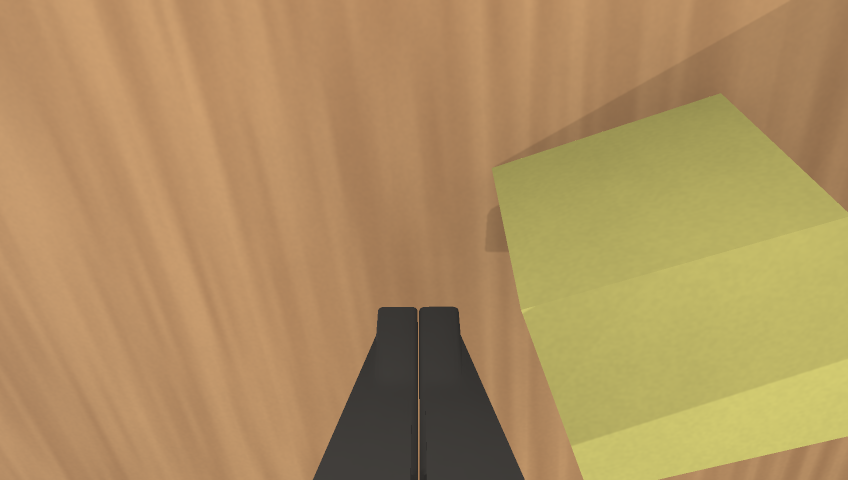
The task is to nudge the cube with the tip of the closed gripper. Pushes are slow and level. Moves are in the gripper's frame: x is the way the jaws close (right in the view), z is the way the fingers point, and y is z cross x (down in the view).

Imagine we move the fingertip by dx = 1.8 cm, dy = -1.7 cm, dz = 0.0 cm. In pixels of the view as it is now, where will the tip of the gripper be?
(540, 235)

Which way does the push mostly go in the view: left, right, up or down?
right

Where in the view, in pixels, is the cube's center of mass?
(656, 288)

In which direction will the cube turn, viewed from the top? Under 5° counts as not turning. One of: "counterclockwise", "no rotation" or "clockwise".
clockwise
